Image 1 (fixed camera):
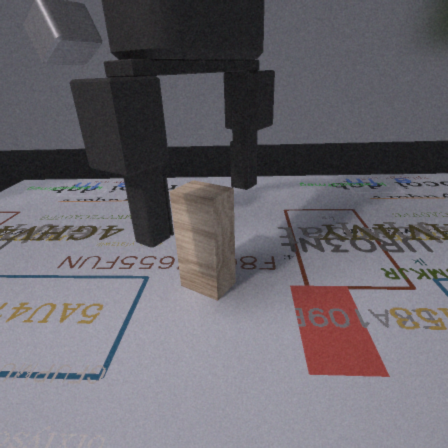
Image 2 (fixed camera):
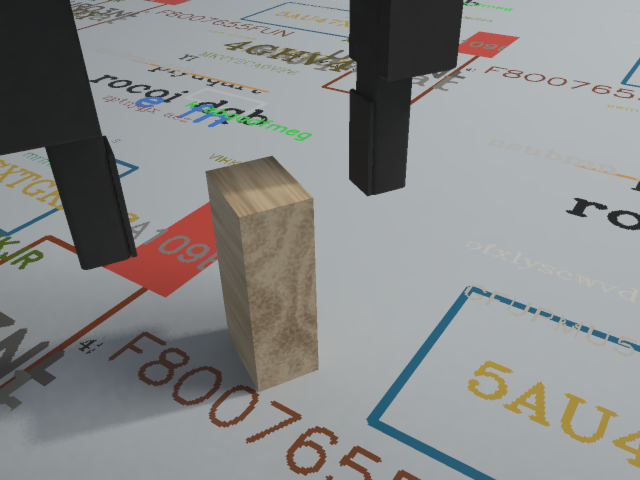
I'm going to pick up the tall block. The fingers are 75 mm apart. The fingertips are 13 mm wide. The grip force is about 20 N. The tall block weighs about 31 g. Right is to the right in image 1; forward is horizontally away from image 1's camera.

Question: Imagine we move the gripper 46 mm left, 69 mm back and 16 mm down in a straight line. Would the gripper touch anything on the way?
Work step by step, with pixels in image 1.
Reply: Path of the gripper's tip: (207, 207) to (98, 305)
Height above the table: 59 mm to 43 mm
After 28 mm, a finger hits the tall block at (225, 211).
Answer: Yes
